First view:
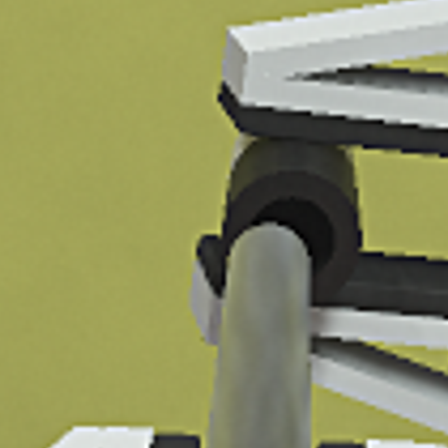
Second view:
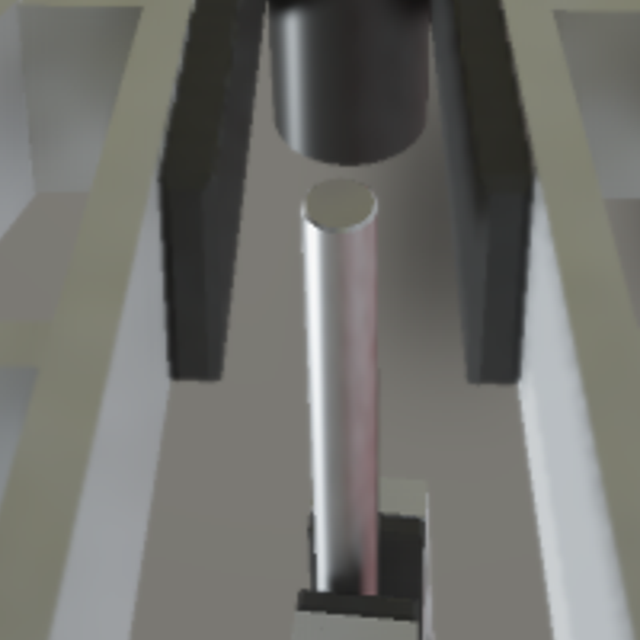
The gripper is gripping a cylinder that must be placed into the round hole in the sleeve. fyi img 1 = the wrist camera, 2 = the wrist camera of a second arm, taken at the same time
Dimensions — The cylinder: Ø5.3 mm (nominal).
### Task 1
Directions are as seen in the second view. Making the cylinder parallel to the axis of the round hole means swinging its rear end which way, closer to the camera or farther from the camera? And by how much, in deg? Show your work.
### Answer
Tip at (339, 202)
30 mm back along its center line: (345, 472)
If it were straight, that would be at (345, 472)
The difference has a component of 0.0 px closer to the camera
At about 10.88 px/mm, that's 0.0 / 10.88 = 0.0 mm
Its rear end leans asin(0.0 / 30) = 0° that way
=> 0°

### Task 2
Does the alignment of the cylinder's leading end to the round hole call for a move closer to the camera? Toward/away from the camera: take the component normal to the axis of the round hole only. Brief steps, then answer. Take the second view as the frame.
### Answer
The second view: tip at (339, 202), round hole at (350, 112)
The first view: tip at (268, 263), round hole at (291, 240)
Let g be the gap along the axis, d the offset away from the second view's camera, and s the offset to the right in the second view
s ≈ -0.8 mm
In the second view it looks 6.1 mm out along the axis: 0.75 g - 0.66 d = 6.1
In the first view it looks -1.4 mm across the axis (right is positive): -0.99 d - 0.16 s = -1.4
Solving: g = 9.5 mm, d = 1.5 mm
=> yes

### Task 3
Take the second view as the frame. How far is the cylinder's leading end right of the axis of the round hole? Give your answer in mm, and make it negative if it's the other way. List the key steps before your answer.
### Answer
Tip at (339, 202), round hole at (350, 112)
Gap along the axis ≈ 9.6 mm
Pushed straight in, it lands at (337, 95)
Its miss has a component of 12.9 px left
Scale that way ≈ 15.54 px/mm
Offset = 12.9 / 15.54 = 0.8 mm
=> -0.8
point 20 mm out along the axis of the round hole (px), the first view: (289, 327)
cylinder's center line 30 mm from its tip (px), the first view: (260, 421)
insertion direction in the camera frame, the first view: [0.05, -0.45, 0.89]
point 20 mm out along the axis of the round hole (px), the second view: (353, 322)
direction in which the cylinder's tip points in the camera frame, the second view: [-0.02, -0.82, -0.57]
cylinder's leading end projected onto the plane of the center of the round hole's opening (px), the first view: (270, 225)
